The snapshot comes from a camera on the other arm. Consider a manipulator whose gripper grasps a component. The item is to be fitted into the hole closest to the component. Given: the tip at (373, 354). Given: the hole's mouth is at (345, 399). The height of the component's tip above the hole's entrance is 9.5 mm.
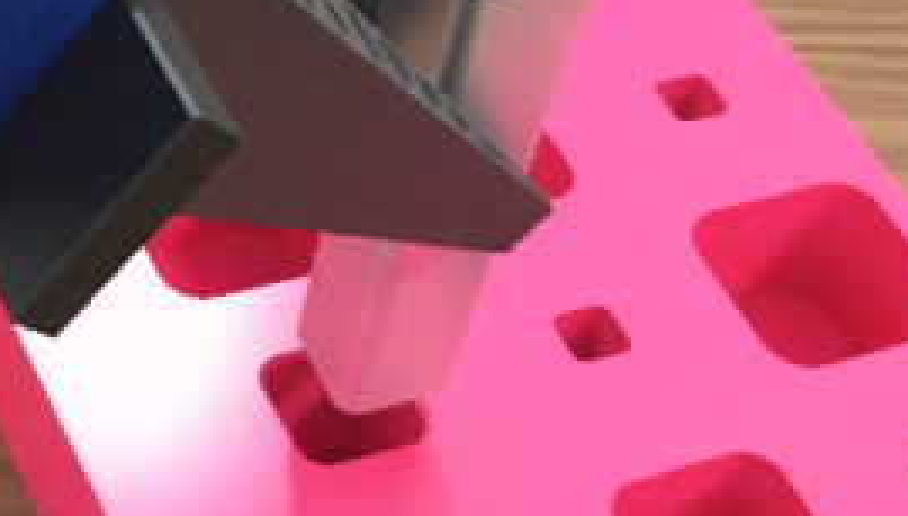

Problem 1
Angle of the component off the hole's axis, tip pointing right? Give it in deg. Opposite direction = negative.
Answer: -2
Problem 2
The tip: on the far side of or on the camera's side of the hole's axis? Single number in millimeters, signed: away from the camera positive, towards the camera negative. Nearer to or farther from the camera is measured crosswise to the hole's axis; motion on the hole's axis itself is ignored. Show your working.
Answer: Tip at (373, 354), hole at (345, 399)
Gap along the axis ≈ 9.5 mm
Pushed straight in, it lands at (362, 398)
Its miss has a component of 4.1 px away from the camera
Scale that way ≈ 5.23 px/mm
Offset = 4.1 / 5.23 = 0.8 mm
Answer: 0.8
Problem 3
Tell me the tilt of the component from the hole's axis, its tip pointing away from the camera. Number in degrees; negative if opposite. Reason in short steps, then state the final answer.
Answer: Tip at (373, 354)
50 mm back along its center line: (456, 85)
If it were straight, that would be at (445, 72)
The difference has a component of 10.2 px towards the camera
At about 5.58 px/mm, that's 10.2 / 5.58 = 1.8 mm
Its upper end leans asin(1.8 / 50) = 2° that way, so its tip points away from the camera
Answer: 2
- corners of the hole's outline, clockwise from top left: (256, 365), (378, 334), (437, 432), (311, 466)
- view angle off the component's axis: 41°
